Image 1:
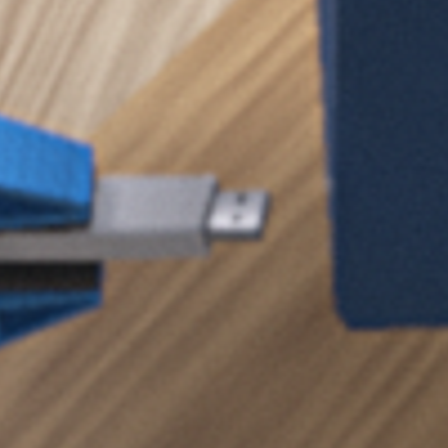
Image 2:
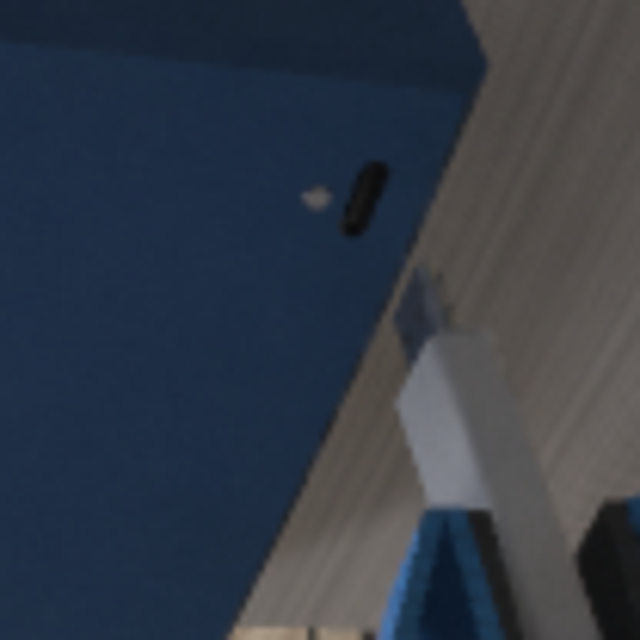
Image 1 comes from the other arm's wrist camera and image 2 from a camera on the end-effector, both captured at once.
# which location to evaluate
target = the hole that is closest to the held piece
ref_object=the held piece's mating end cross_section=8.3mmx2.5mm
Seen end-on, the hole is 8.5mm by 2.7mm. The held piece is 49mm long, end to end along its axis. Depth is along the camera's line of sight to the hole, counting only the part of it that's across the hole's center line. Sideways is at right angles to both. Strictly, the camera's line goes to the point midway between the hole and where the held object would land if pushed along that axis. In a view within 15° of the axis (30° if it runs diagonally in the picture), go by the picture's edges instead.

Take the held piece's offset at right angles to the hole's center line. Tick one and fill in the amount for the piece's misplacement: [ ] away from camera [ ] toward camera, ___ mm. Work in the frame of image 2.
Away from camera, 3.7 mm
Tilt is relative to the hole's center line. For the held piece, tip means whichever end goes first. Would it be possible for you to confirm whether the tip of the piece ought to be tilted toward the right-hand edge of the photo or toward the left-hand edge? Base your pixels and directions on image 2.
It ought to be tilted toward the right-hand edge.
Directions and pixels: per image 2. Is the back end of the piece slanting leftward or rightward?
It slants rightward.
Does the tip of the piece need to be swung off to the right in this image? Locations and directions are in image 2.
Yes.
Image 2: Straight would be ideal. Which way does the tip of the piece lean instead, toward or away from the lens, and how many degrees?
Toward the lens, 13.2°
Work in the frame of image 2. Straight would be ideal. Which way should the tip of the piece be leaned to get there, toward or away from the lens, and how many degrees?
Away from the lens, 13.2°
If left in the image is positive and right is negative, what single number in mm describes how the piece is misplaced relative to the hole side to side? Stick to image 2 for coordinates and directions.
-2.0 mm
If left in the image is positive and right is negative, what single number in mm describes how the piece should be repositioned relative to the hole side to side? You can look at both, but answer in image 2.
+2.0 mm
